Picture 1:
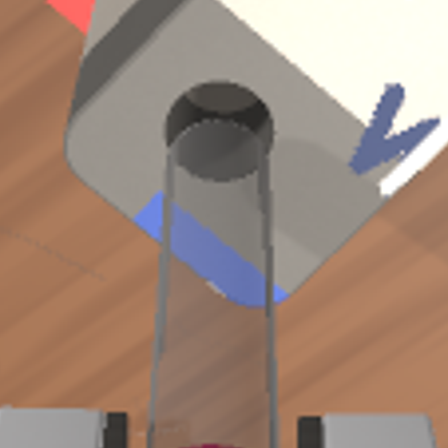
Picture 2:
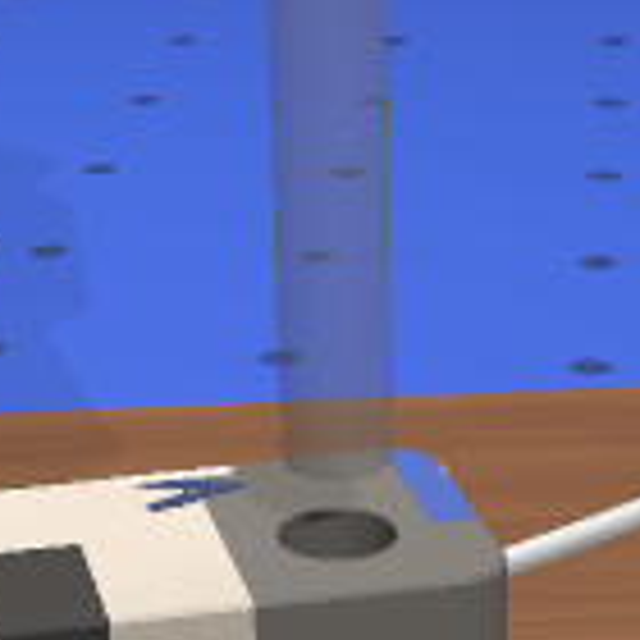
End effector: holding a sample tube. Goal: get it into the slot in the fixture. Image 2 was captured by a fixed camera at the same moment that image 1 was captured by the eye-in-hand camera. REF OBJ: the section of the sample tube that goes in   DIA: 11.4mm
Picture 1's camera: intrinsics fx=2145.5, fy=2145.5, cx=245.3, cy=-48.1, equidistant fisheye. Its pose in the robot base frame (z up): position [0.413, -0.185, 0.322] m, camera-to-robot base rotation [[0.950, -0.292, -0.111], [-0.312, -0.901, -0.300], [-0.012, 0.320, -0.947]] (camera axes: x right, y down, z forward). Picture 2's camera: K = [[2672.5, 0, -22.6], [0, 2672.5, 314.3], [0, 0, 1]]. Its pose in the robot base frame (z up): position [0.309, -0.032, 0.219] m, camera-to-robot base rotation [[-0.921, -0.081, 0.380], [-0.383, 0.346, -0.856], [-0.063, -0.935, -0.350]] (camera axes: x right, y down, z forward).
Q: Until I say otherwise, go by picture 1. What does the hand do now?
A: It's lined up and straight, so slide it straight in.
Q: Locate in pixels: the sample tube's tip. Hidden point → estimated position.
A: (217, 163)
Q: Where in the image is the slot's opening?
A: (219, 132)
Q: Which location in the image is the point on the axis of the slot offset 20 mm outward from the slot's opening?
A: (215, 208)
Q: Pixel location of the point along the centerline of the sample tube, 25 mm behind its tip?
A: (215, 270)
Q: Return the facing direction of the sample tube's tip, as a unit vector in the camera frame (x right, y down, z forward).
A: [0.00, -0.33, 0.94]
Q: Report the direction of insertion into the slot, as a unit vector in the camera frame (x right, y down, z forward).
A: [0.01, -0.32, 0.95]
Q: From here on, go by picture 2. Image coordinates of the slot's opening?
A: (337, 534)
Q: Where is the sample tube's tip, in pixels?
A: (337, 461)
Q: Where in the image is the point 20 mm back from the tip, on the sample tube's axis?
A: (332, 277)
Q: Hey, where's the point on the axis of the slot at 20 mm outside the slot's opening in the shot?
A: (333, 354)
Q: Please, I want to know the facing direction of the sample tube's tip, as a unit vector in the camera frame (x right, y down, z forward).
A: [0.07, 0.94, 0.33]
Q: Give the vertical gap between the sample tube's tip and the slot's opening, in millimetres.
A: 8.1
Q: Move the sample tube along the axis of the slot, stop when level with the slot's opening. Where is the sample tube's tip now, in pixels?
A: (338, 533)
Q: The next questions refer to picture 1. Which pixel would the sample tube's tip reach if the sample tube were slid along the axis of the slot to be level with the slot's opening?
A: (219, 133)
